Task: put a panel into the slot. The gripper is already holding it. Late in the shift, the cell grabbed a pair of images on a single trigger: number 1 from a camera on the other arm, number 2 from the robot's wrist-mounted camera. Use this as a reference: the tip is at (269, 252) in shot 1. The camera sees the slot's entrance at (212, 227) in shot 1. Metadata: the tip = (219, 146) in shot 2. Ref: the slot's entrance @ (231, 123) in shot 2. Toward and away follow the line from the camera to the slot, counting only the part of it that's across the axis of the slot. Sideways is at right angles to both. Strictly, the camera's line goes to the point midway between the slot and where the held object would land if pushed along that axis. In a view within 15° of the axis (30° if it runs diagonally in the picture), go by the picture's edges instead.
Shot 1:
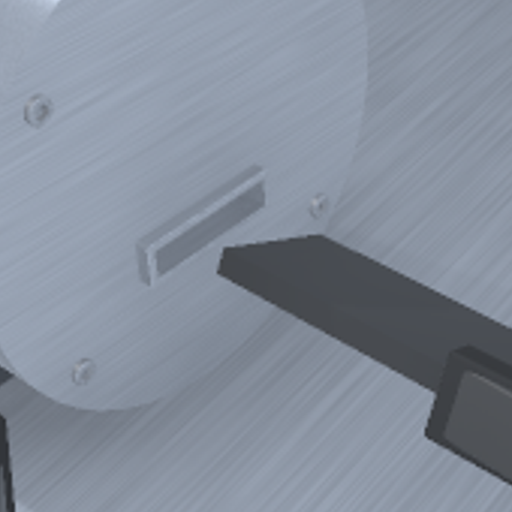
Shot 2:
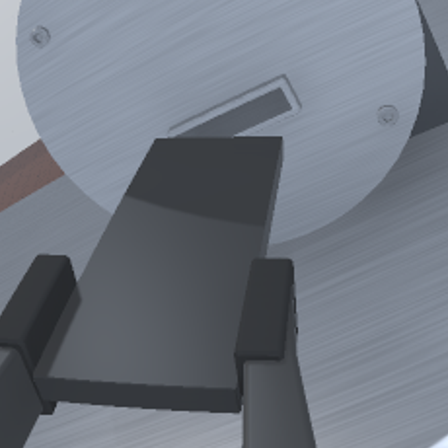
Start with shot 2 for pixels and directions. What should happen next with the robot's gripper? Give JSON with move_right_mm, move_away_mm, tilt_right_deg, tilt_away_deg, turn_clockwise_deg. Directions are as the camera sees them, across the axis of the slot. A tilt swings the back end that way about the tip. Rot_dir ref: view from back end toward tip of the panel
{"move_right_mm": 0.9, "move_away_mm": 0.8, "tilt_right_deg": 0, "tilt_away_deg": 0, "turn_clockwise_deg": -25}
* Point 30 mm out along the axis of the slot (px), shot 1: (322, 283)
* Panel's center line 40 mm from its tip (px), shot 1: (430, 336)
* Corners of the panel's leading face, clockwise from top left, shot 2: (155, 137), (282, 135), (283, 156), (158, 157)
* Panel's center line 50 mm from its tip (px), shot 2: (172, 275)
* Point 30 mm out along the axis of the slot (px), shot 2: (211, 178)
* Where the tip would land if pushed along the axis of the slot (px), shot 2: (229, 119)
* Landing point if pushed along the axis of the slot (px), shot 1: (211, 223)
